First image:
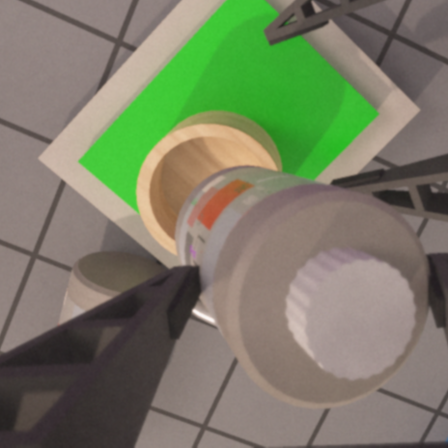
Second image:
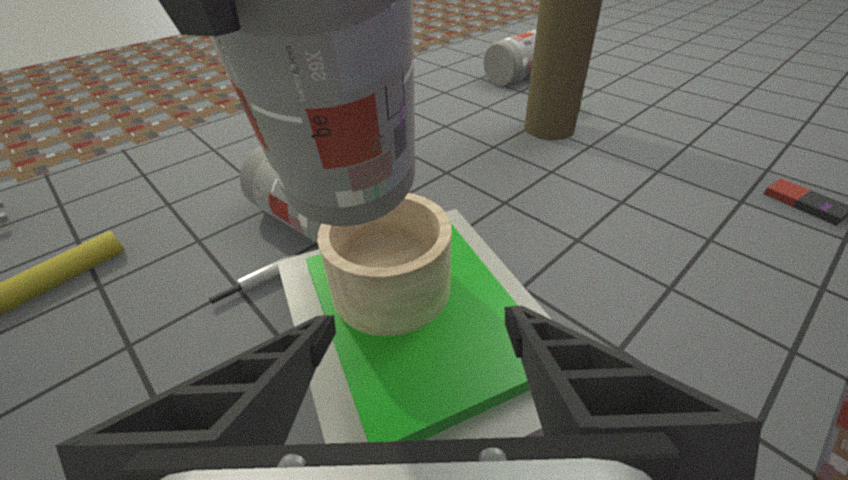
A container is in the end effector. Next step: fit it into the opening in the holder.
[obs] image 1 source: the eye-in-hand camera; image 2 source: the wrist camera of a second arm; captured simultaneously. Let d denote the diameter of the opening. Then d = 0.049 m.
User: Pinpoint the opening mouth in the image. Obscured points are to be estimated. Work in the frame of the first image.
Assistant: [210, 195]
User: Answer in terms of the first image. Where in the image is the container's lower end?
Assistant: [244, 233]
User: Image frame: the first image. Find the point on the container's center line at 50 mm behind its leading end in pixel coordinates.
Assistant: [287, 264]
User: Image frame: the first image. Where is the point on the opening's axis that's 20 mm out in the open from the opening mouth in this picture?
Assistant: [204, 210]
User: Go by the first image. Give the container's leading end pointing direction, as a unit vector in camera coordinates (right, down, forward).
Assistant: [-0.35, -0.05, 0.94]
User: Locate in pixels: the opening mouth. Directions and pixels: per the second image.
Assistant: [384, 228]
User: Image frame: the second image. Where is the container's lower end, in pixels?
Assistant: [349, 173]
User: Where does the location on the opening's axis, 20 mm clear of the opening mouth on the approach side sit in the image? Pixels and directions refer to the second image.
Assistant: [380, 191]
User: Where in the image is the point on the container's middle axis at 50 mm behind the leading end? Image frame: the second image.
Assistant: [320, 48]
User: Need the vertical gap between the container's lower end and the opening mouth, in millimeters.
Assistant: 37.1 mm
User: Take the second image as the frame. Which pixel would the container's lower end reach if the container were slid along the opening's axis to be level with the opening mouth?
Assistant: [361, 249]
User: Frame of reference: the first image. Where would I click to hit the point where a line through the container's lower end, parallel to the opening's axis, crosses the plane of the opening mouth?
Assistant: [249, 202]
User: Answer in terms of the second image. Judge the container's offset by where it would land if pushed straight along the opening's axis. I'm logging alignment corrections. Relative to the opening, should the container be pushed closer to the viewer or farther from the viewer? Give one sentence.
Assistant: It should be pushed farther from the viewer.
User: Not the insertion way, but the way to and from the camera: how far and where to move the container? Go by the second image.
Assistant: 11.7 mm farther from the camera
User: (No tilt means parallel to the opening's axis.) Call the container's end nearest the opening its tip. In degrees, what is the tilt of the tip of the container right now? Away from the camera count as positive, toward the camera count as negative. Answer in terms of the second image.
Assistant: +19°
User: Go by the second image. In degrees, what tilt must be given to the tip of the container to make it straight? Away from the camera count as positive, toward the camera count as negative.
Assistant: -19°
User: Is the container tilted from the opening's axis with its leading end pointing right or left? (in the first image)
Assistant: left
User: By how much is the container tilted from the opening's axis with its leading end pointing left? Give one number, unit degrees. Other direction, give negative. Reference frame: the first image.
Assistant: 14
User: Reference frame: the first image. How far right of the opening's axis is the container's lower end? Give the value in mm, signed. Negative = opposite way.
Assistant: 16.0
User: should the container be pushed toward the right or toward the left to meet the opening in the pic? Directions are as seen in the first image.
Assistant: toward the left
